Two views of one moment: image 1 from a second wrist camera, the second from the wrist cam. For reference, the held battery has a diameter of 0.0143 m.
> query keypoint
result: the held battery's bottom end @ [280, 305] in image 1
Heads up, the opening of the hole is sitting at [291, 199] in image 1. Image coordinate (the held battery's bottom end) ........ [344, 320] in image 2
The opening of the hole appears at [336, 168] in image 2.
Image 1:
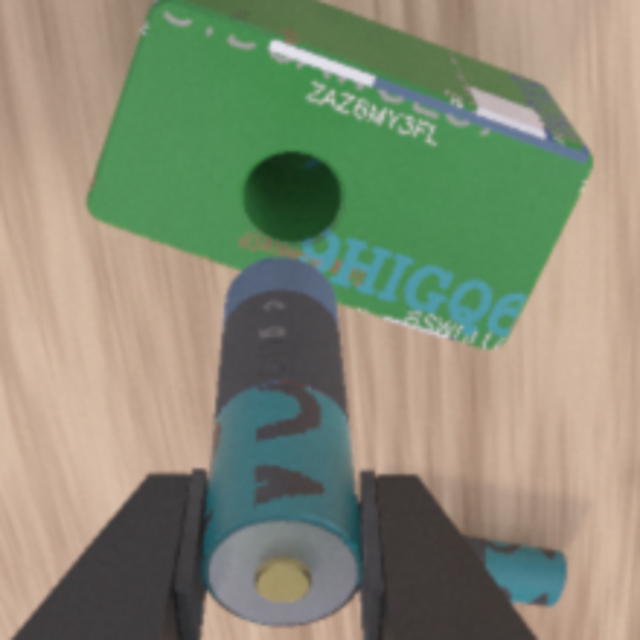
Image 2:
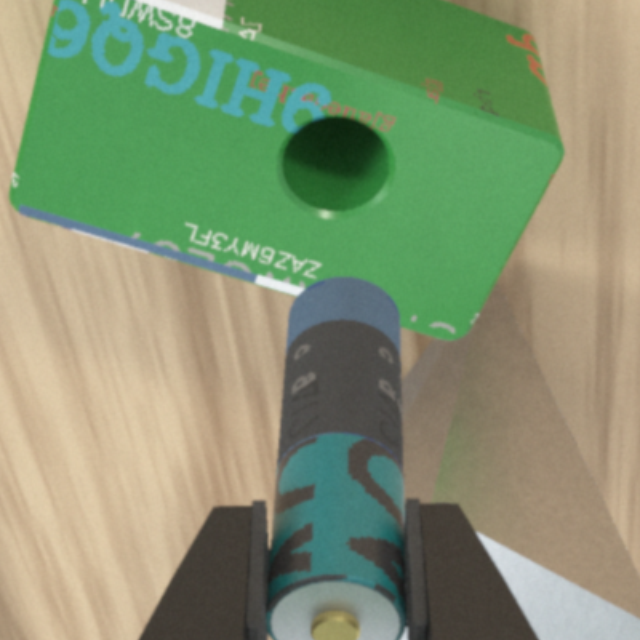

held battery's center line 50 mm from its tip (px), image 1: [283, 575]
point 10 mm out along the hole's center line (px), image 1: [290, 226]
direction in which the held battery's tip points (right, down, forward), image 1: [-0.03, -0.26, 0.97]
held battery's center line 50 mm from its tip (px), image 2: [335, 624]
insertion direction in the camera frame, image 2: [-0.02, -0.68, 0.73]
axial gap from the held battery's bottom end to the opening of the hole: 0.0360 m
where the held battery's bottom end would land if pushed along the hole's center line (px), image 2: [341, 172]
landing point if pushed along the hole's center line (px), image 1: [287, 195]
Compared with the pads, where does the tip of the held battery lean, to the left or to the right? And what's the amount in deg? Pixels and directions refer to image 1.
left, 2°
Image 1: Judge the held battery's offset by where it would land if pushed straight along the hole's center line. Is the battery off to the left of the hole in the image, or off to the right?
It's off to the left.
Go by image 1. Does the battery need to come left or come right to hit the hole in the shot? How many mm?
Right, 0.8 mm
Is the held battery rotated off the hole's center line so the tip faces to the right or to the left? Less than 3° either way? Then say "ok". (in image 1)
ok
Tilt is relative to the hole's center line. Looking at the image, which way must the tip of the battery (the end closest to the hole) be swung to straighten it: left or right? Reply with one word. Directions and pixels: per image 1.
right
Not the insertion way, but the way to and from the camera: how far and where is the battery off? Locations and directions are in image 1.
0.8 mm too close to the camera
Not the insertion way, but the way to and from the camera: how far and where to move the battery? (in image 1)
0.8 mm farther from the camera
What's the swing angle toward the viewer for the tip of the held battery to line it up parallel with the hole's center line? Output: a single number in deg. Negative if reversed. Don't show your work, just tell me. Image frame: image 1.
0
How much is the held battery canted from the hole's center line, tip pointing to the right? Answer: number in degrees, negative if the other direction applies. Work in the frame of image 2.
2
